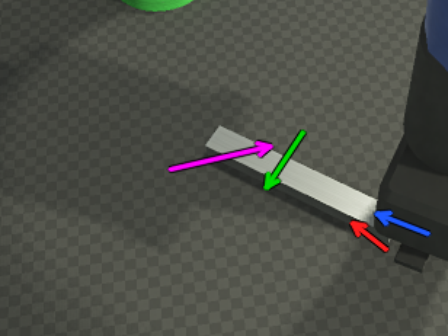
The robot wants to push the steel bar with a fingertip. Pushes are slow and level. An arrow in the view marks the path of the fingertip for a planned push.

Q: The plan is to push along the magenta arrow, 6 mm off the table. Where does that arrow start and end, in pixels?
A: From [170, 169] to [270, 146]

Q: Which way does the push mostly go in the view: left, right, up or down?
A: right

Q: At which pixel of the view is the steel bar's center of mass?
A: [301, 182]

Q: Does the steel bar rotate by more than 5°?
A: Yes
